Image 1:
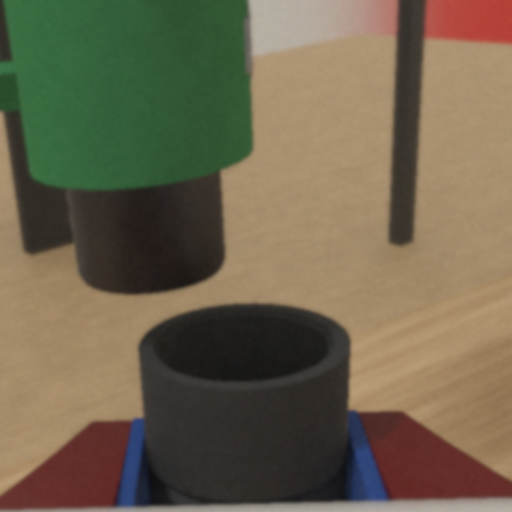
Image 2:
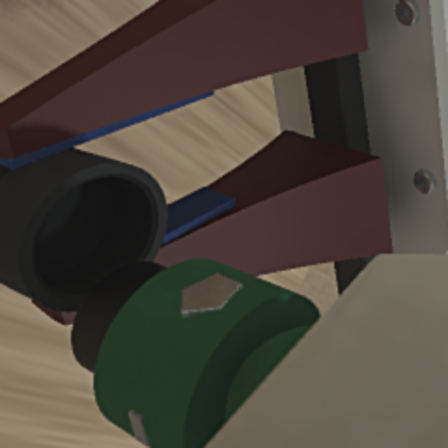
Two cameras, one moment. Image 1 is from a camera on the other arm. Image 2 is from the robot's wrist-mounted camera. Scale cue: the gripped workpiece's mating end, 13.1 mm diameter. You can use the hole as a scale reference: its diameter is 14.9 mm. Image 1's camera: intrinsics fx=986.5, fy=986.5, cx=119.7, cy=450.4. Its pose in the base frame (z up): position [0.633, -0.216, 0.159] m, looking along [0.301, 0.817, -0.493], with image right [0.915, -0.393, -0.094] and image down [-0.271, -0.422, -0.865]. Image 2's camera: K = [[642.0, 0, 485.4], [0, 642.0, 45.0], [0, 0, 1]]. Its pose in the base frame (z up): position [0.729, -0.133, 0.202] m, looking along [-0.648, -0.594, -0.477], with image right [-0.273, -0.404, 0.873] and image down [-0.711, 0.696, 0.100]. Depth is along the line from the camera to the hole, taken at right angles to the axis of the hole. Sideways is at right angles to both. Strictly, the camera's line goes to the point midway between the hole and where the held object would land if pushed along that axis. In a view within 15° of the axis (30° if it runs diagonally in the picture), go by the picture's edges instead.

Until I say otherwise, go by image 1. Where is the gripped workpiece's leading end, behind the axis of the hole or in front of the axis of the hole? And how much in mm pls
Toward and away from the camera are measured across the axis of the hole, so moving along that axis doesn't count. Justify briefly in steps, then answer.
Image 1: leading end at [152, 269], hole at [242, 342]
Image 2: leading end at [123, 314], hole at [100, 235]
Let g be the gap along the axis, d the offset away from image 1's camera, and s the offset to the right in image 1
s ≈ -7.7 mm
In image 1 it looks 6.7 mm out along the axis: 0.91 g + 0.4 d + 0.02 s = 6.7
In image 2 it looks 7.1 mm across the axis (down is positive): 0.78 d - 0.63 s = 7.1
Solving: g = 6.3 mm, d = 2.9 mm
Answer: behind, 2.9 mm
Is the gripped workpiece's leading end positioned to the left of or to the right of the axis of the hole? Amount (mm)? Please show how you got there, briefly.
Leading end at [152, 269], hole at [242, 342]
Gap along the axis ≈ 6.2 mm
Pushed straight in, it lands at [156, 334]
Its miss has a component of 85.8 px to the left
Scale that way ≈ 11.14 px/mm
Offset = 85.8 / 11.14 = 7.7 mm
Answer: left, 7.7 mm
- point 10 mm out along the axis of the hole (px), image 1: [240, 232]
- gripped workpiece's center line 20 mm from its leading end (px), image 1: [128, 26]
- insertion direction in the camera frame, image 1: [0.08, 0.86, 0.50]
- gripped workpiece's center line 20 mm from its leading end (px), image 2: [236, 371]
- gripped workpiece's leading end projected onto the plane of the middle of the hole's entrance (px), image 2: [94, 300]
